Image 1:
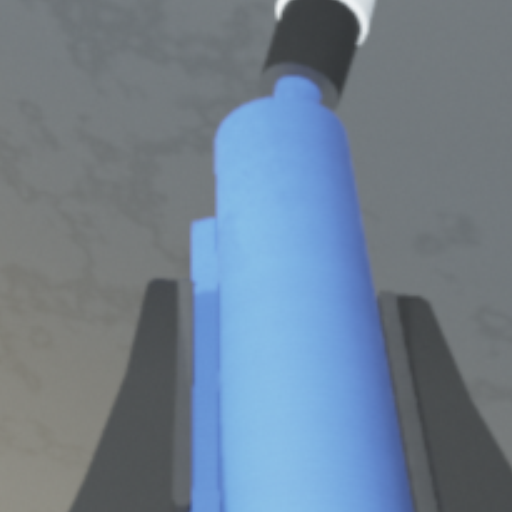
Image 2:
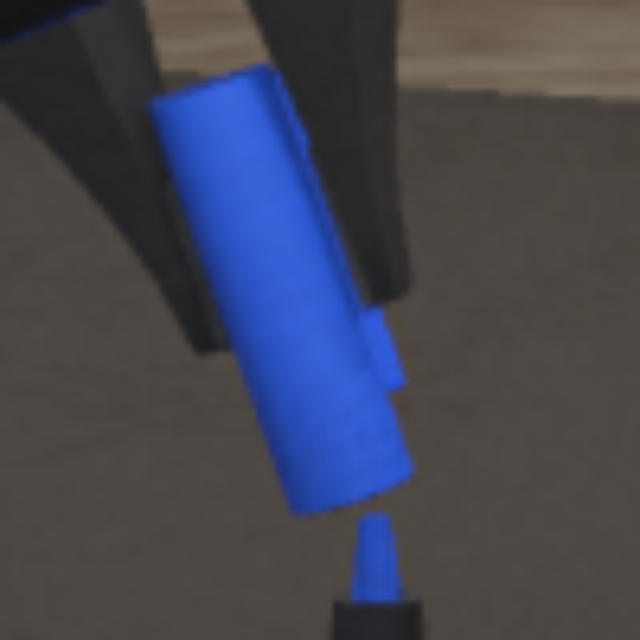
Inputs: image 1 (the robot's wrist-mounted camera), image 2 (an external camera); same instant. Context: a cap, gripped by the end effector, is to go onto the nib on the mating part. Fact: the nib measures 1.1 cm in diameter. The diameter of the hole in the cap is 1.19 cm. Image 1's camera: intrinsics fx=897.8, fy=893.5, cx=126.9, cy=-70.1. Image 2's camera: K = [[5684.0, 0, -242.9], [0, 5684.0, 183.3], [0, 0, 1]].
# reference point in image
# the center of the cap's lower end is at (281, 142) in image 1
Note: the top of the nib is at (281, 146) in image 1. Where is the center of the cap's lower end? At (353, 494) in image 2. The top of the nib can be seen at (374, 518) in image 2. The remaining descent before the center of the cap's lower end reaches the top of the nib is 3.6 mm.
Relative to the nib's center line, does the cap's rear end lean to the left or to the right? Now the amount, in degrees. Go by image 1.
right, 16°
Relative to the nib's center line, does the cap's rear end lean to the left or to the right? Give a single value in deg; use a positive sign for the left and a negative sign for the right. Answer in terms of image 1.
-16
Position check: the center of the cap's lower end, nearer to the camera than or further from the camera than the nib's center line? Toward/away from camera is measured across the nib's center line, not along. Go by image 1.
nearer
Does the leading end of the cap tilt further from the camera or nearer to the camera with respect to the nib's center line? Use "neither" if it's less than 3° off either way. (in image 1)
further
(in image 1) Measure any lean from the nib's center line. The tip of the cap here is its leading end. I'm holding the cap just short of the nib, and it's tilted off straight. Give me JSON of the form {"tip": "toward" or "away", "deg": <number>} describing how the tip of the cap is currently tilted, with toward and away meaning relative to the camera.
{"tip": "away", "deg": 7}
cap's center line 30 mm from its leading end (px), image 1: (306, 419)
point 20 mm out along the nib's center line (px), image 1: (232, 299)
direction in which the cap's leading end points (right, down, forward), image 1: [0.07, -0.55, 0.83]
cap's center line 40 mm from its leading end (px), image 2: (230, 145)
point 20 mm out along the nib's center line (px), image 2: (370, 337)
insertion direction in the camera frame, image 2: [0.04, 0.99, 0.12]
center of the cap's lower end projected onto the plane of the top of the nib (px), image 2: (354, 527)
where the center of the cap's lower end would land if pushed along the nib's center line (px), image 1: (289, 118)
